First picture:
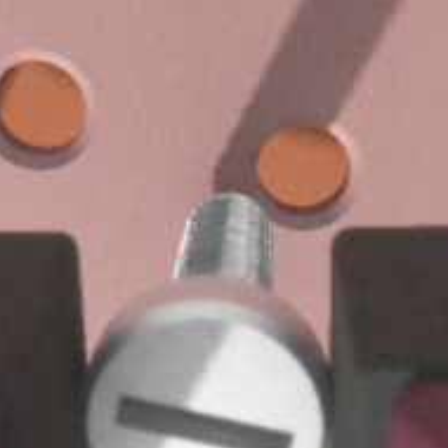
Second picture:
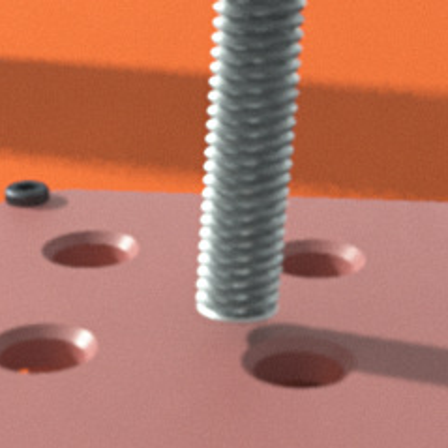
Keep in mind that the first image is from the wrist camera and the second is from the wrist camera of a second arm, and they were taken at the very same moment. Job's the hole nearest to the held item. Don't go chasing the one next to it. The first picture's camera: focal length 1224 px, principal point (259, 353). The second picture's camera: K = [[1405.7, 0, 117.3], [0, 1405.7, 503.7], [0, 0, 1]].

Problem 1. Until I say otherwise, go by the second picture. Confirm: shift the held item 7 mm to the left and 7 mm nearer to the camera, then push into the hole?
No. That move goes the wrong way. Swing the held item's tail end 3 degrees to the left, pivoting on its tip. Shift the held item 7 mm to the right and 7 mm nearer to the camera. Then slide it straight in.
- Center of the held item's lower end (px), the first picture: (229, 234)
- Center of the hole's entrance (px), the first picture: (304, 174)
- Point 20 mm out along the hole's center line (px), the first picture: (312, 229)
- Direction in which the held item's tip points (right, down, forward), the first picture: [0.01, -0.35, 0.94]
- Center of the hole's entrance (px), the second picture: (298, 361)
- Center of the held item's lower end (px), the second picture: (237, 309)
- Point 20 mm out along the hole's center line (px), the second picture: (306, 197)
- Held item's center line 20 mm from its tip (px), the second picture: (249, 145)
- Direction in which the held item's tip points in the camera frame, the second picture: [-0.03, 0.85, 0.52]
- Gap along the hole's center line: 3 mm
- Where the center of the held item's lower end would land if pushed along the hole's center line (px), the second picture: (236, 332)
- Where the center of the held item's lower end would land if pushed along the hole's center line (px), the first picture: (229, 225)
